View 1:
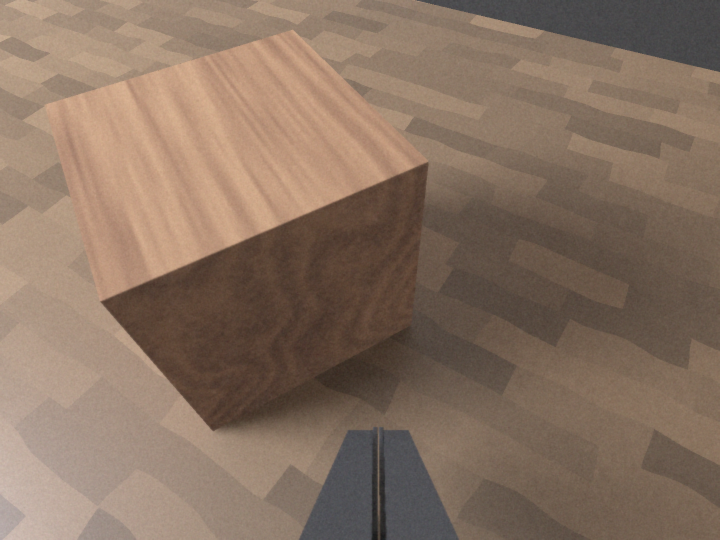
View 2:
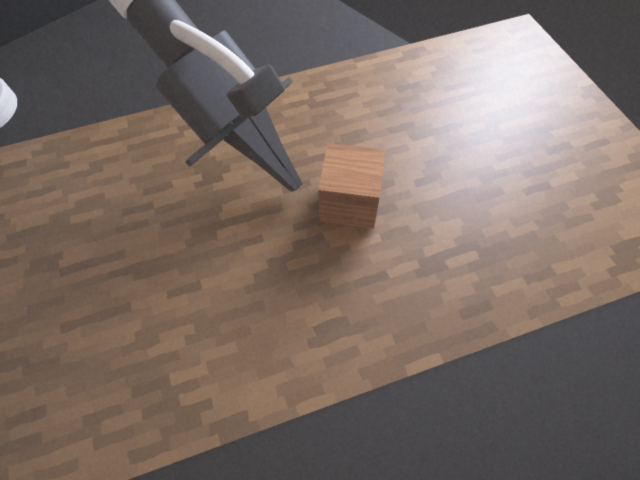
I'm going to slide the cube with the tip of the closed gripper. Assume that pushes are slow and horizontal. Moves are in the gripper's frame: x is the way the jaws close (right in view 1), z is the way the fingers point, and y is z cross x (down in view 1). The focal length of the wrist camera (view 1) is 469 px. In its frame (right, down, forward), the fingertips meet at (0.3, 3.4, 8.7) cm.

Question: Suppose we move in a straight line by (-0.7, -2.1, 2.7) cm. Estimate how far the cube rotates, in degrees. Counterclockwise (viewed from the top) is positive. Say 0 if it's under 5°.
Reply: 11

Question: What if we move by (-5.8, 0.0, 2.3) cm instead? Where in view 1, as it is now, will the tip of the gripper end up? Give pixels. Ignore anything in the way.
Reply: (133, 391)
